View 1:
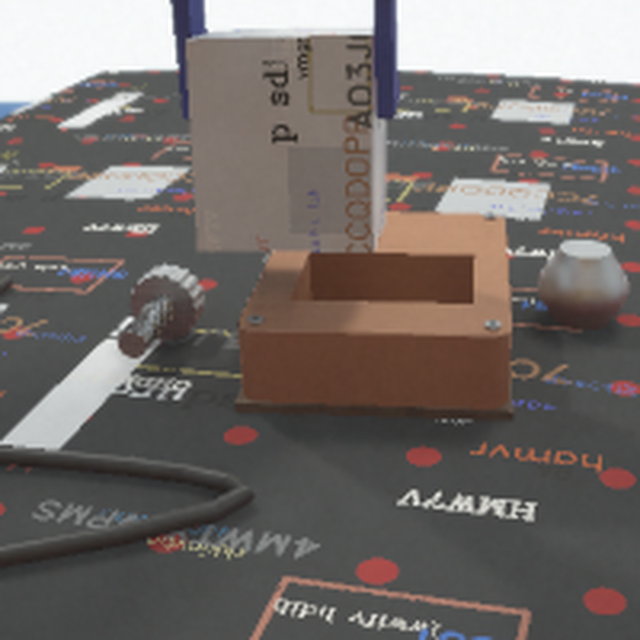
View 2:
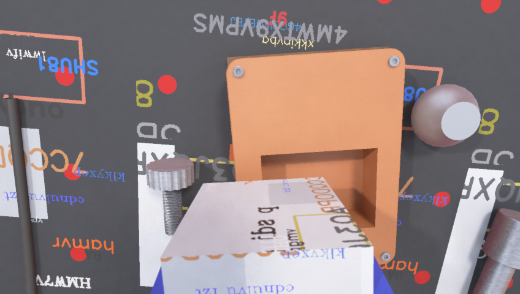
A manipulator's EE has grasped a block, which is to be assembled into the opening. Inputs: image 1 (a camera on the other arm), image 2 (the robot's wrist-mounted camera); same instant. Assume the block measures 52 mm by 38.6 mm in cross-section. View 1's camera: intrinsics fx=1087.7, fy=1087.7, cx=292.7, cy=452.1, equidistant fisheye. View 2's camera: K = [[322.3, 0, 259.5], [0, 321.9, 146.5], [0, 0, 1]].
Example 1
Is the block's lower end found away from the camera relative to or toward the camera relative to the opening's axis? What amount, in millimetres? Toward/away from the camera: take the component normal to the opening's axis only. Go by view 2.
away, 0.8 mm
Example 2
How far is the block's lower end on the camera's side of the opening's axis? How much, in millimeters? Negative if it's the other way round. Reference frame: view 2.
-0.8
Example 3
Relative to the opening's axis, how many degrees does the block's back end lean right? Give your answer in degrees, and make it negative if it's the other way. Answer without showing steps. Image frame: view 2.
+1
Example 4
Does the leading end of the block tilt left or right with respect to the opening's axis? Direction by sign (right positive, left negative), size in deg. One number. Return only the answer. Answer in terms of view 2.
-1
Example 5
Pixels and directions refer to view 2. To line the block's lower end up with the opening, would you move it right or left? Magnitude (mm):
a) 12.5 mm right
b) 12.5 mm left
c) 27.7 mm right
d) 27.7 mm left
c
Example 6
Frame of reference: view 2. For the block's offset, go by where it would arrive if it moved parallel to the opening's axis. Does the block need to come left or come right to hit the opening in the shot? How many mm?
Right, 27.7 mm
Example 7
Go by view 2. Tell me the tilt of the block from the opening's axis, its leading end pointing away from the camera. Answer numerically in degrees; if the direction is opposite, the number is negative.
+5
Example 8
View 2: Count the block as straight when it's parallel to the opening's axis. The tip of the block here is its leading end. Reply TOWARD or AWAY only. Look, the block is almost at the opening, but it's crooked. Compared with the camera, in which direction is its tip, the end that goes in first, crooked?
AWAY
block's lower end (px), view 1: (295,235)
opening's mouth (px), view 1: (386,276)
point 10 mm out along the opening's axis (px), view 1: (385,246)
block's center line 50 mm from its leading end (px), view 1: (290,73)
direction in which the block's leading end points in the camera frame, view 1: [0.03, 0.90, 0.44]
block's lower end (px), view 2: (265,222)
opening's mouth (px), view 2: (319,192)
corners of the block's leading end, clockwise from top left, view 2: (203,183), (322,177), (324,258), (210,264)
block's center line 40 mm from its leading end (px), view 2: (267,272)
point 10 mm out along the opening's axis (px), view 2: (323,201)
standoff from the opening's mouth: 15.4 mm
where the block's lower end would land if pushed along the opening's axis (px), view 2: (264,206)
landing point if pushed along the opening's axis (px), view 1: (298,281)
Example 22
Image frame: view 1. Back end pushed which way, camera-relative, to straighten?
Toward the camera.
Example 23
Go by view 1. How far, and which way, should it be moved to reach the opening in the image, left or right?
27.7 mm right
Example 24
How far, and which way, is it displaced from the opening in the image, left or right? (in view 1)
27.7 mm left
